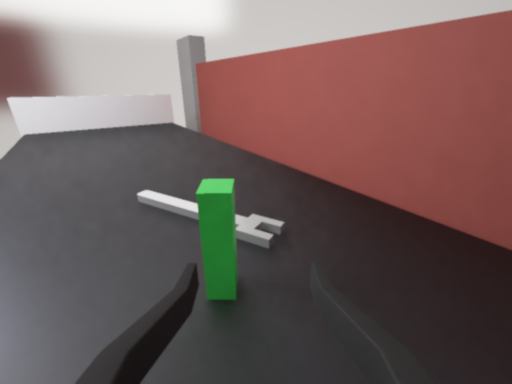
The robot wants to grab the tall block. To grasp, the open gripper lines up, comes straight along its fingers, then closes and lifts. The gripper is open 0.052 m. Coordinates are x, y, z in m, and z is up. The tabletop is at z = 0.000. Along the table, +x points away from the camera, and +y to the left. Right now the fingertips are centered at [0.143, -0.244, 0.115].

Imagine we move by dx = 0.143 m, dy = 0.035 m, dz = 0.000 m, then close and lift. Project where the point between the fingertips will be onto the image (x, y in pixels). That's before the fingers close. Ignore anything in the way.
[219, 172]

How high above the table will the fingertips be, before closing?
0.115 m

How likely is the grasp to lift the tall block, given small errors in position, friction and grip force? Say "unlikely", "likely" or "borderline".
likely
